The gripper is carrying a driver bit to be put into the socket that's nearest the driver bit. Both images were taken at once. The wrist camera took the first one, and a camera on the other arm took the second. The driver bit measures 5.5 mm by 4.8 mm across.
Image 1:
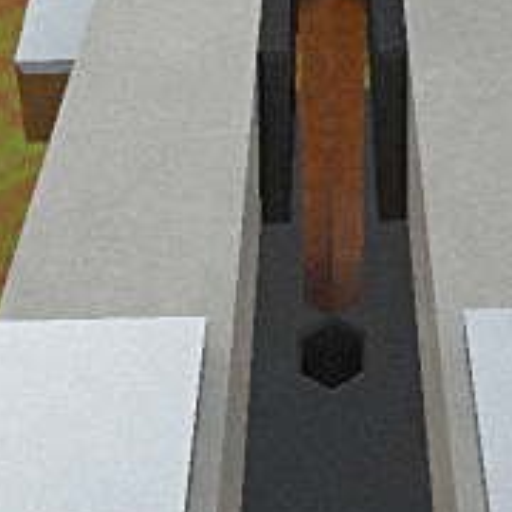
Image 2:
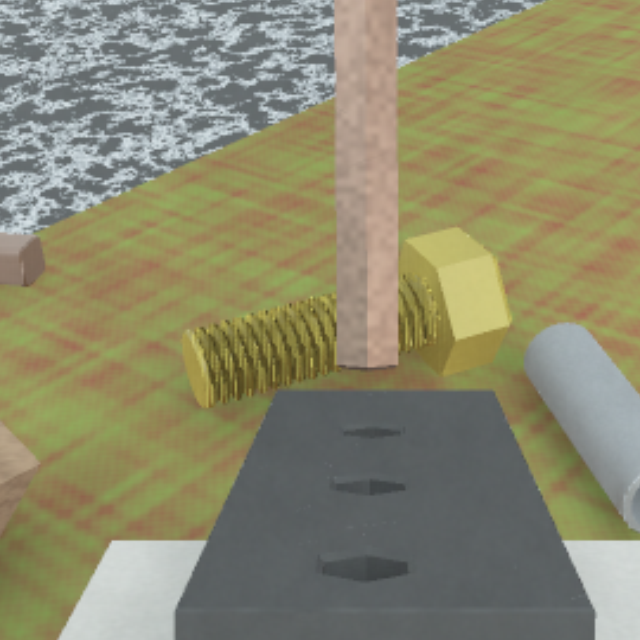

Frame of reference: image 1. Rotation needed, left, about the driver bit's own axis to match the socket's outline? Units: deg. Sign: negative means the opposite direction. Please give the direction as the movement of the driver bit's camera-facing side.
0.0
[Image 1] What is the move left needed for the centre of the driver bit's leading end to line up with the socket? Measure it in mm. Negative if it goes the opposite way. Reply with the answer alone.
0.2
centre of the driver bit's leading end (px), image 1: (332, 289)
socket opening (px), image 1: (331, 352)
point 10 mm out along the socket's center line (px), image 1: (330, 284)
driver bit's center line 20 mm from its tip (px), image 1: (332, 137)
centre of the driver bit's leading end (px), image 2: (367, 366)
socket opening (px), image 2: (369, 483)
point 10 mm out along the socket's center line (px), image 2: (369, 361)
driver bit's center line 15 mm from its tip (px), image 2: (366, 177)
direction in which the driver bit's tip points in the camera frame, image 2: [0.00, 0.99, 0.11]
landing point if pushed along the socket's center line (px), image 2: (367, 482)
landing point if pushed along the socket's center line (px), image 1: (333, 354)
